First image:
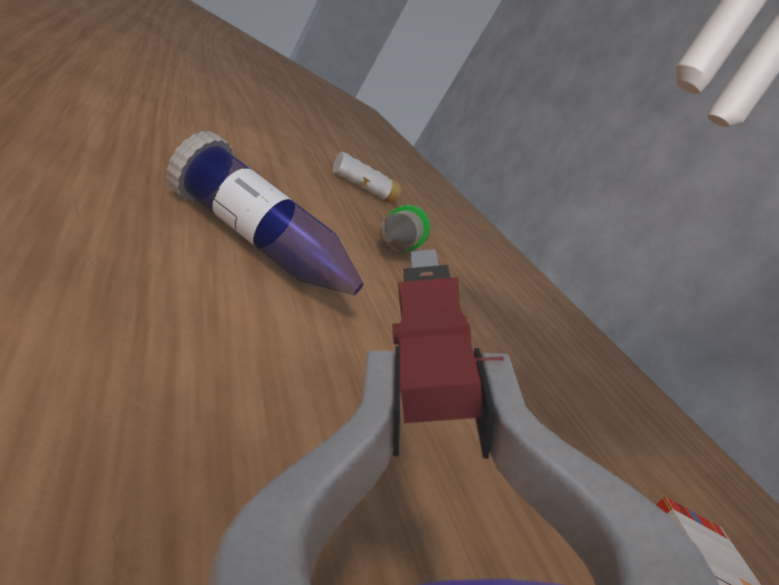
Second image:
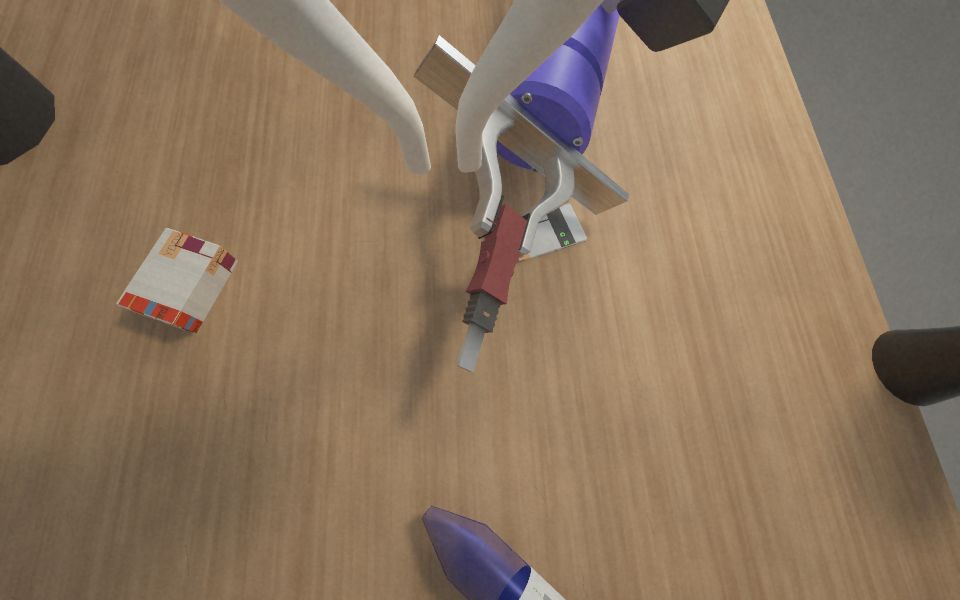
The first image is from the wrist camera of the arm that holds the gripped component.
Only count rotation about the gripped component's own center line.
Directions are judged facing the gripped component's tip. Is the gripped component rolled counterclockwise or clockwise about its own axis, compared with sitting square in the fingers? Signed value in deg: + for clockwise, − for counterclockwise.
7

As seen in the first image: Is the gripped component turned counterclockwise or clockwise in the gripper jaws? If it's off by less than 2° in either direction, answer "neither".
counterclockwise
